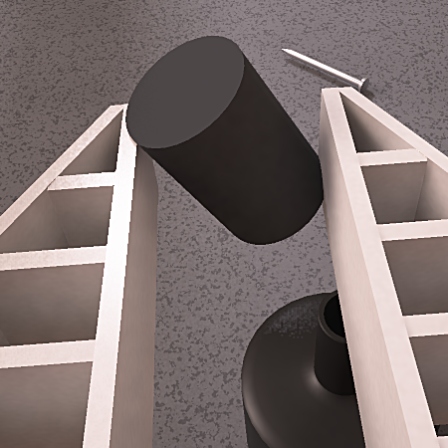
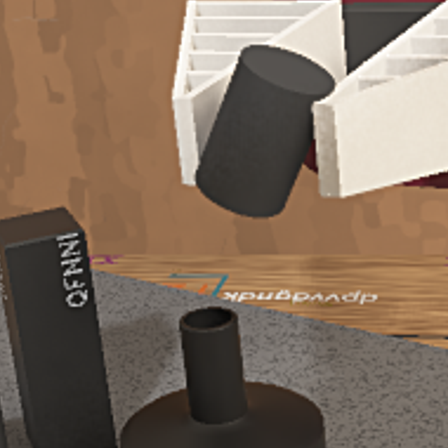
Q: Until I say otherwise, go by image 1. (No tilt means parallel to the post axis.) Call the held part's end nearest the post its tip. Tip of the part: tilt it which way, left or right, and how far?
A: 25° to the left

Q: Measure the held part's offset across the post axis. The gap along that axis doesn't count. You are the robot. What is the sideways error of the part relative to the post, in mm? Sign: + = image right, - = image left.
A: -13 mm

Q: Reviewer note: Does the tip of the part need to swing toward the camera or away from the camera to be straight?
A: The tip needs to swing 9° toward the camera.

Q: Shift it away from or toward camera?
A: Toward

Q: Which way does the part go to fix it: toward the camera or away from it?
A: Toward the camera, 2 mm.
